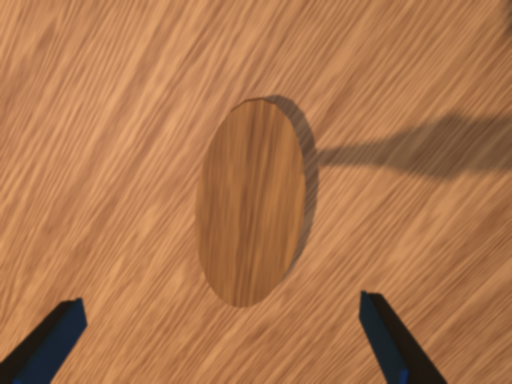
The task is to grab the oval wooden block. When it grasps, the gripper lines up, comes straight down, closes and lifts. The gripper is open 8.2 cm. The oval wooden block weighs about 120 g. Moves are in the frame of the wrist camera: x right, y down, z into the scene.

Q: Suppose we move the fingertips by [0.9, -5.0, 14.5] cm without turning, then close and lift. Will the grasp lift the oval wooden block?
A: Yes.
